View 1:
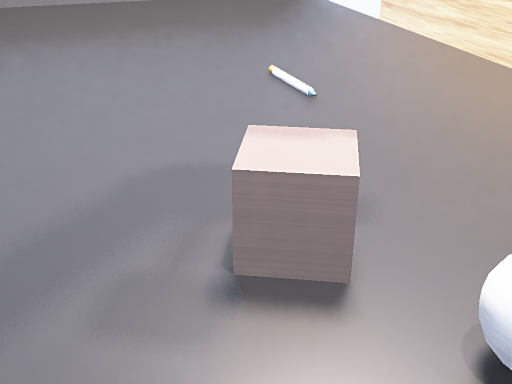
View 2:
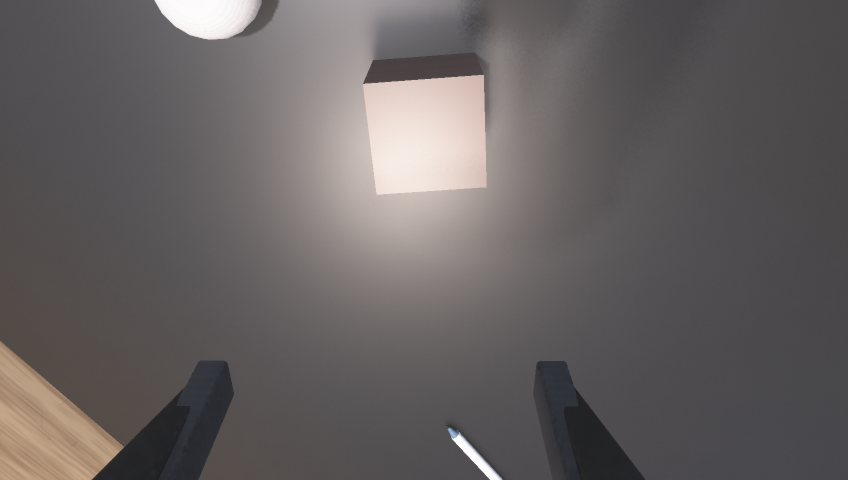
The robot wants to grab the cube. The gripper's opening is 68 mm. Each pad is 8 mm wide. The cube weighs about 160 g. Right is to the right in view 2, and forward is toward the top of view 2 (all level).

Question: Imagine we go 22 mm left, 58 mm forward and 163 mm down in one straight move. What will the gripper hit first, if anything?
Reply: Nothing
